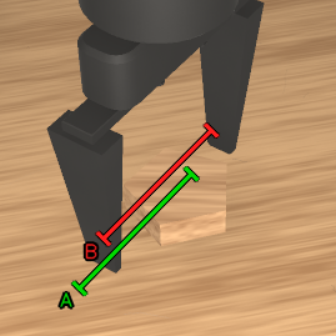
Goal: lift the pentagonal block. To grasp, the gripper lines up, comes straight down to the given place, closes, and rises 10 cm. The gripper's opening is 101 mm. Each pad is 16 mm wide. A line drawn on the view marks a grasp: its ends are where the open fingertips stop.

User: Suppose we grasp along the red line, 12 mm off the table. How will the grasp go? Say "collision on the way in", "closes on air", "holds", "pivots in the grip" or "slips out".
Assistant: holds
